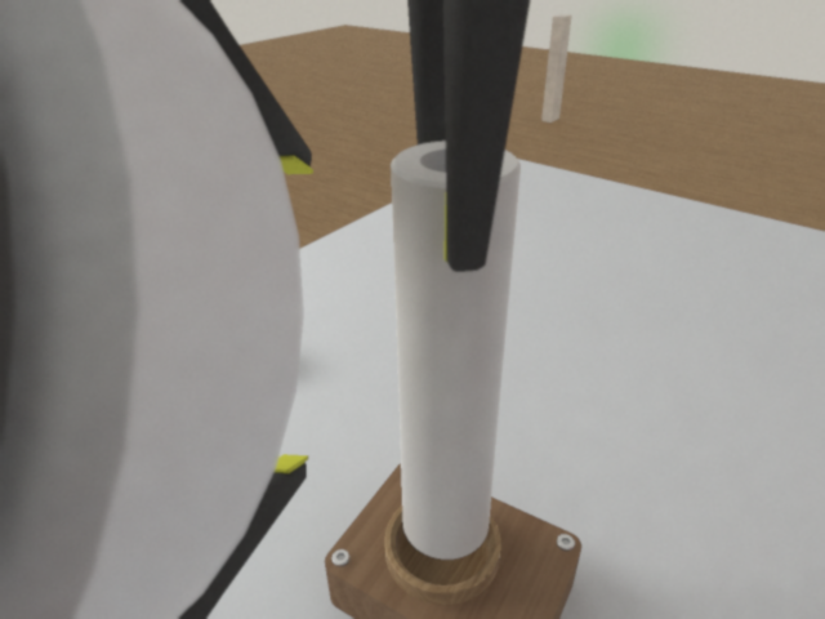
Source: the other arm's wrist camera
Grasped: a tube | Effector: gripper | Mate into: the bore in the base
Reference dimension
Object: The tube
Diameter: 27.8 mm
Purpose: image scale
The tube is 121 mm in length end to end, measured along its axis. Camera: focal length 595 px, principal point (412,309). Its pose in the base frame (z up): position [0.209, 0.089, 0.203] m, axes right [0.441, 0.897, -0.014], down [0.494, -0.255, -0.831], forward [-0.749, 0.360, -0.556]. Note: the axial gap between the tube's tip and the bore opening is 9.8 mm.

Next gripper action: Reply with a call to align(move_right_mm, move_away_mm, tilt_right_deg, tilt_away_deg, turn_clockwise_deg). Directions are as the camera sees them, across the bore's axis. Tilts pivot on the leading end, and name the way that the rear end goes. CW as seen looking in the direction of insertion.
align(-0.9, 0.5, 0, 0, 0)
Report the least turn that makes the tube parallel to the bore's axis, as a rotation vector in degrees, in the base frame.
[0, 0, 0]
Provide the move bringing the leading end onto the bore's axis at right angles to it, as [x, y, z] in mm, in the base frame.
[-0.9, -0.5, 0.0]
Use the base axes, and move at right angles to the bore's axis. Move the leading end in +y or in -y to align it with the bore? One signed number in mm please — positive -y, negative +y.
0.5
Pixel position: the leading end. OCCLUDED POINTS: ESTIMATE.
(445,520)
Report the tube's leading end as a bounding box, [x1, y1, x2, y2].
[403, 486, 488, 558]
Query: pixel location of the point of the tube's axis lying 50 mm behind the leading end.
(448,406)
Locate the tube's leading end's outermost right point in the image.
(488,522)
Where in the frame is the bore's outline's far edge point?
(443,499)
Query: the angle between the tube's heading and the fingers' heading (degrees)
0°
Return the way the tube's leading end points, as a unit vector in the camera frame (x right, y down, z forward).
[0.01, 0.83, 0.55]
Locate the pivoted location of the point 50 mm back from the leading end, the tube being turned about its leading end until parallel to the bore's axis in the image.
(448,407)
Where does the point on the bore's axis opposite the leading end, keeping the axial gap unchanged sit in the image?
(443,519)
